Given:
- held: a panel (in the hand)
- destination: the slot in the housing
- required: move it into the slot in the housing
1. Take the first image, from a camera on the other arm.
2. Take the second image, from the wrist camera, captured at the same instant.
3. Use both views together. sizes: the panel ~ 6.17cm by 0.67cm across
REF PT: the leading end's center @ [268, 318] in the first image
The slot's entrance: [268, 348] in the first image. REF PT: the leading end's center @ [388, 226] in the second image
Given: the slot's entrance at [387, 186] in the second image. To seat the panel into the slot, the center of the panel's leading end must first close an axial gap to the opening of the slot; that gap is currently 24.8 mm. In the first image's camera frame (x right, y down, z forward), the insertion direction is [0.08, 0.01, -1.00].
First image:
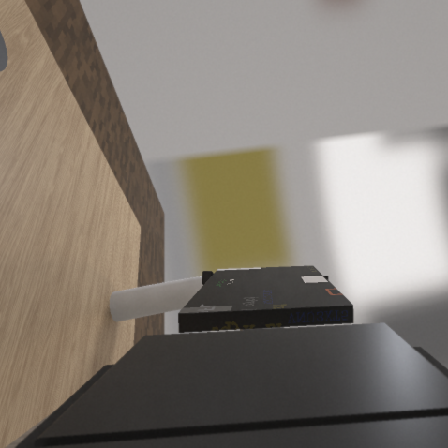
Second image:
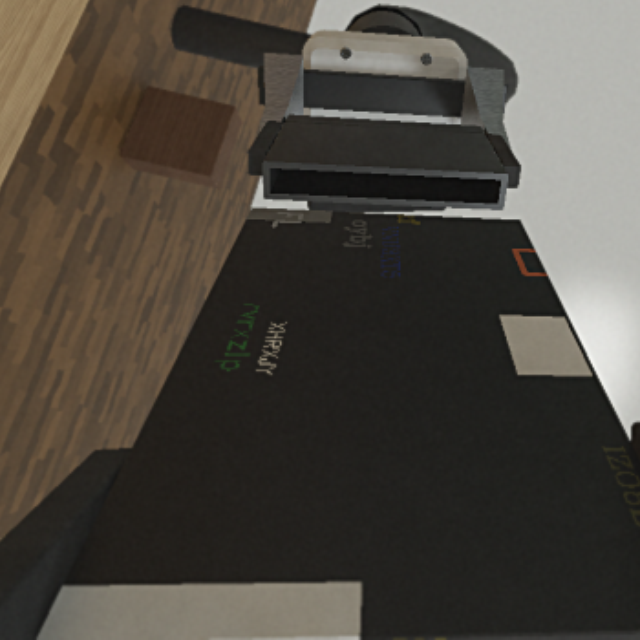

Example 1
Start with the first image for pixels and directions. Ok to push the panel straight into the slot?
Yes. It's lined up and straight, so slide it straight in.

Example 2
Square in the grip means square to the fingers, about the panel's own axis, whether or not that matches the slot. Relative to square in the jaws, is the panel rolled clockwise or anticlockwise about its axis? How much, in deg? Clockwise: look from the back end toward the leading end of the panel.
4° clockwise

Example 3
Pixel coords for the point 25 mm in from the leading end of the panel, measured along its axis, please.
[267, 299]

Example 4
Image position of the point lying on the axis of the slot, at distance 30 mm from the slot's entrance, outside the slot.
[267, 314]

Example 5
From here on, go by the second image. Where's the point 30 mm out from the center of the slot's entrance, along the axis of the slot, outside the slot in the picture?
[388, 236]

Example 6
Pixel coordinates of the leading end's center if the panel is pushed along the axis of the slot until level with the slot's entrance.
[387, 186]

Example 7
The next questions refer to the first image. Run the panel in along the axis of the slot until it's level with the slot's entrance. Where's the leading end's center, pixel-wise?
[268, 348]
